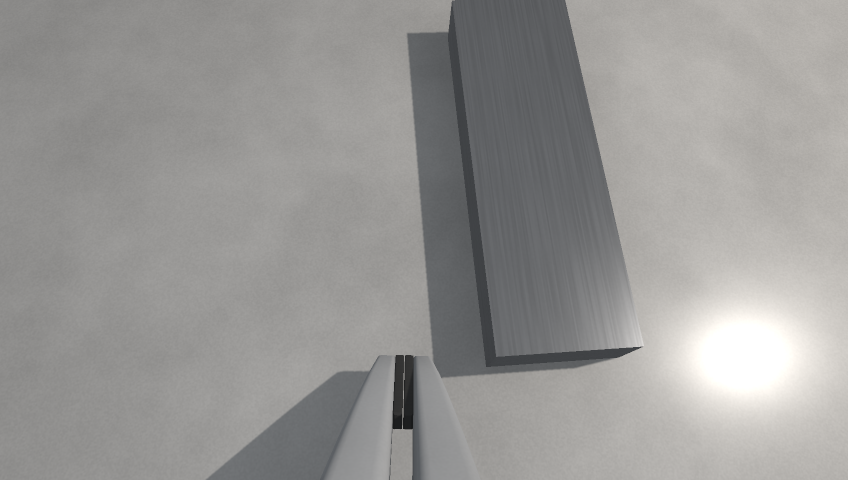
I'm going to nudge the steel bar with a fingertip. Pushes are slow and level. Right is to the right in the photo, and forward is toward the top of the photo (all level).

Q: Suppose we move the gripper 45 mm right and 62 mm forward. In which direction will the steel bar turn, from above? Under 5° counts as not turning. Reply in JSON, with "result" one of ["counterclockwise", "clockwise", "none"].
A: {"result": "counterclockwise"}
